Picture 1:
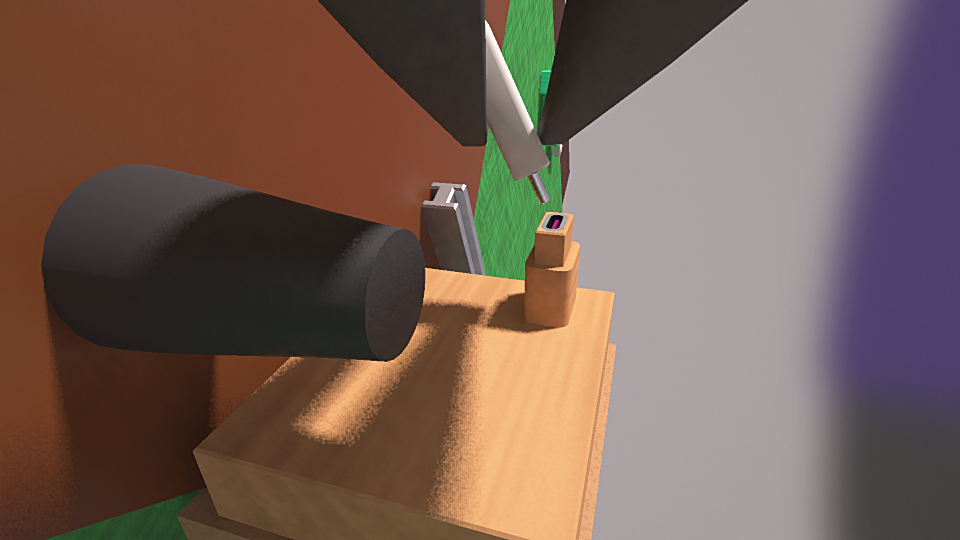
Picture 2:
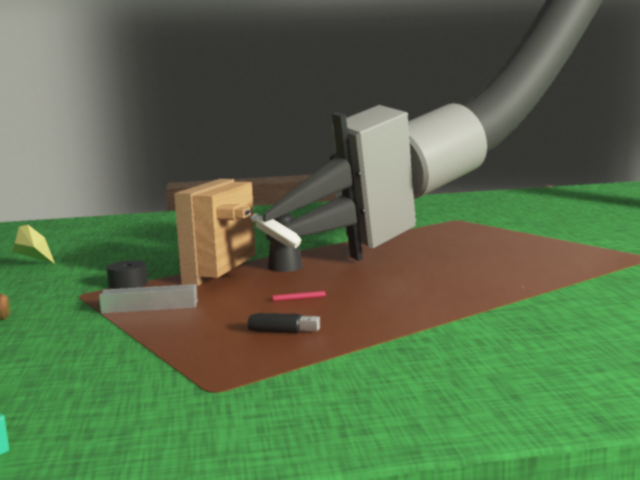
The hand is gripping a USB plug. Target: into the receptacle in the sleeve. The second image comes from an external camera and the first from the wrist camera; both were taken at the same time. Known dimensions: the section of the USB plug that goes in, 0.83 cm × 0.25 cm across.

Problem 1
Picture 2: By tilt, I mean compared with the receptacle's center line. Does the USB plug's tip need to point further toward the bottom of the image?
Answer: Yes

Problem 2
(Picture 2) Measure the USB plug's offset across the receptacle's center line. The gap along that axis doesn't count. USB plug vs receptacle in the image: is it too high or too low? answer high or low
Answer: low

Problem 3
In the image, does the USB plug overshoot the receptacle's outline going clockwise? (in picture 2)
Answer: No.

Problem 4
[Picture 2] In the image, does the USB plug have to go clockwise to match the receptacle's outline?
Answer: Yes.
